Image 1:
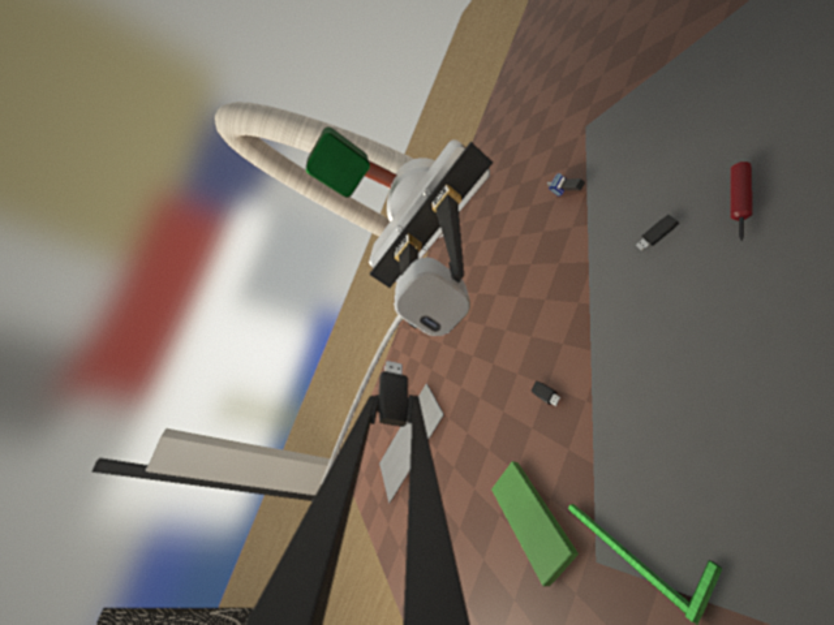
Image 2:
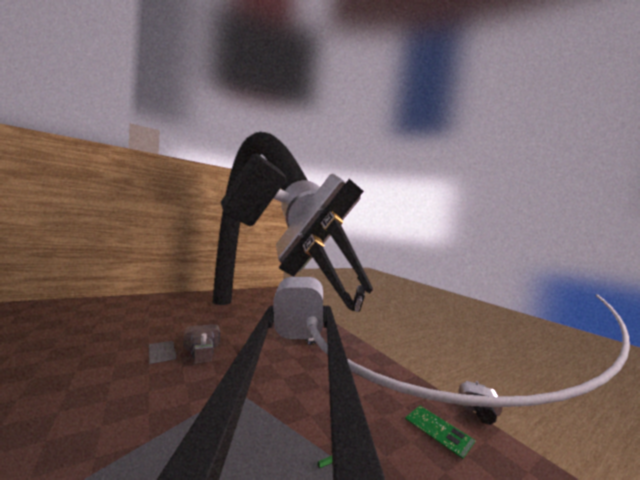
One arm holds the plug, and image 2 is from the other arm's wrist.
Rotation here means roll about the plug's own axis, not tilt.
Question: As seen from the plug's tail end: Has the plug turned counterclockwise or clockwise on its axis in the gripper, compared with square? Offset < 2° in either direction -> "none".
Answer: clockwise
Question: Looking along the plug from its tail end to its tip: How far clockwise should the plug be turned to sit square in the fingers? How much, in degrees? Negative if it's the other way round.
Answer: -24
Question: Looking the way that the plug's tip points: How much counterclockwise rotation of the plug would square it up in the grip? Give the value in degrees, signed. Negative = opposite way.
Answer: 24
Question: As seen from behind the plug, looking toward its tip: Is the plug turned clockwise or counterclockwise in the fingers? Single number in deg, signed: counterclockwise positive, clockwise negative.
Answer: -24
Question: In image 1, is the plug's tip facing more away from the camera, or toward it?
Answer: away
